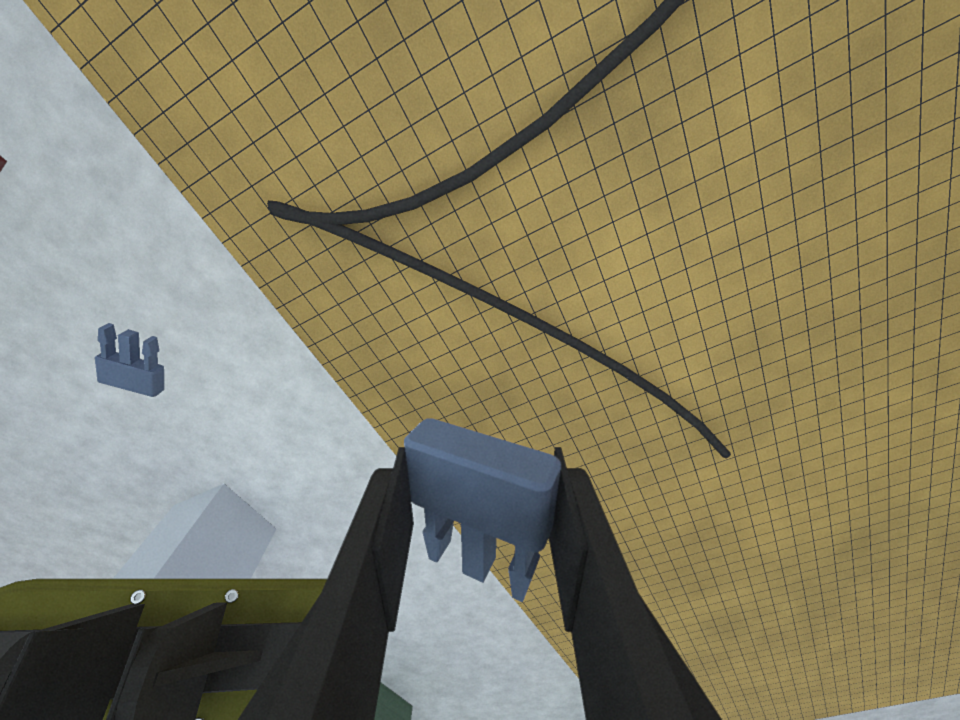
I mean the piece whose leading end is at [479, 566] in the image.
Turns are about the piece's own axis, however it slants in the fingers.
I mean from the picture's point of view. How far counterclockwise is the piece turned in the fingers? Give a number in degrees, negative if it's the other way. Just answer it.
-26
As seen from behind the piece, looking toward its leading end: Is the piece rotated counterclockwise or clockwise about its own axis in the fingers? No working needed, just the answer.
Clockwise
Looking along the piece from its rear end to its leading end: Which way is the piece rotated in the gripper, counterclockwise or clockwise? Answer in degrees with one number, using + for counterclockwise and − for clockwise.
-26
